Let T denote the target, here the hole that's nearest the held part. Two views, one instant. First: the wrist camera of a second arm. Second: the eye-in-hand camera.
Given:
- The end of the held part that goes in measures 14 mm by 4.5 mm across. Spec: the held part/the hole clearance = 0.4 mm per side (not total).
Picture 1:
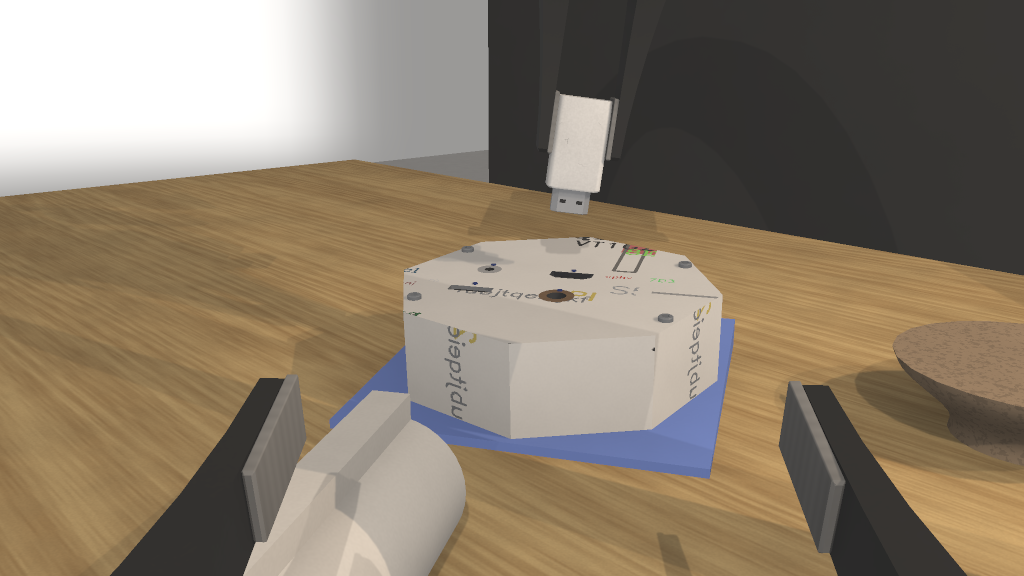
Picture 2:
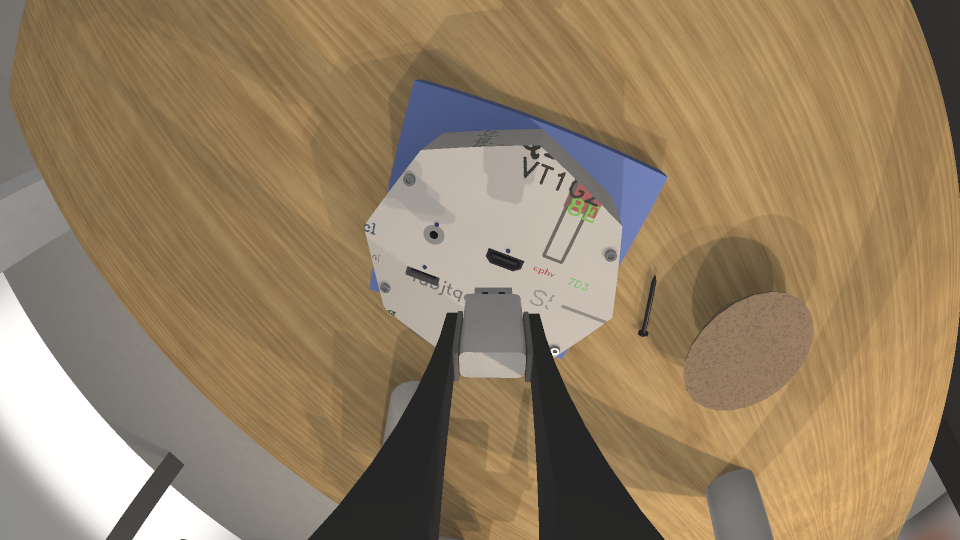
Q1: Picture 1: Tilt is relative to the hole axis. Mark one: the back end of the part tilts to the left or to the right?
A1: right

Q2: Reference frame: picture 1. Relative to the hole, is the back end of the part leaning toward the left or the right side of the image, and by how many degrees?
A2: Toward the right side, 8.0 degrees

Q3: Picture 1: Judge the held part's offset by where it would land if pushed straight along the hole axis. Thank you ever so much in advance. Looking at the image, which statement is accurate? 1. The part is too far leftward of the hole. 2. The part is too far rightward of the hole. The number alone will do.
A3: 1

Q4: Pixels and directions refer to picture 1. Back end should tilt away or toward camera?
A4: toward

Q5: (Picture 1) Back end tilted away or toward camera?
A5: away
